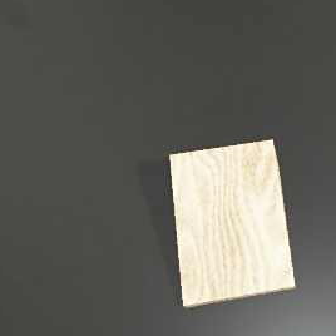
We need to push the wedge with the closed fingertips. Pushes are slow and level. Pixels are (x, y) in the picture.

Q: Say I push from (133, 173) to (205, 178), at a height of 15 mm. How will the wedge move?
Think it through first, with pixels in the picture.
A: In the picture, it goes mostly right.
The center of mass is at (231, 207). Projected to the push's height, it's at (227, 199).
The push's line passes above the center of mass.
Pushing right, above the center of mass, turns it clockwise.
Answer: It slides, and turns clockwise by about 20° (seen from above).
